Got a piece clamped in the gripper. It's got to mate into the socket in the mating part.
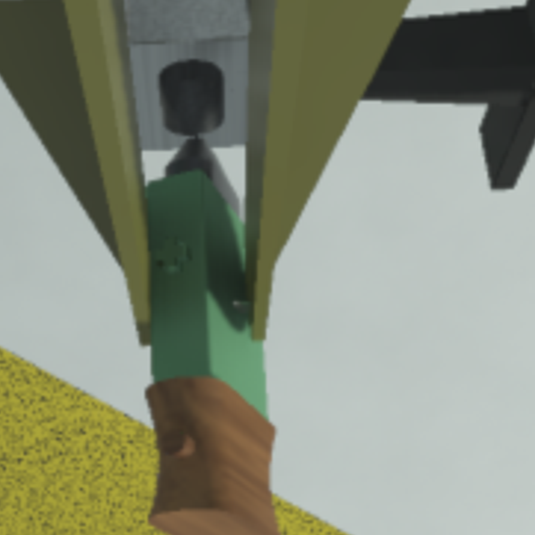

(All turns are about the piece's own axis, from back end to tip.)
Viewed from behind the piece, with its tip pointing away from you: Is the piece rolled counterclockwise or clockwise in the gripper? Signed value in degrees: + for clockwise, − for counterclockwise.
-20

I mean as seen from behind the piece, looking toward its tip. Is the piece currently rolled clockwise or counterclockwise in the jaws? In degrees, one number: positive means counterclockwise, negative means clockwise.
20

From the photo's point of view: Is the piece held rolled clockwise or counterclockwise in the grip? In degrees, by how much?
20° counterclockwise
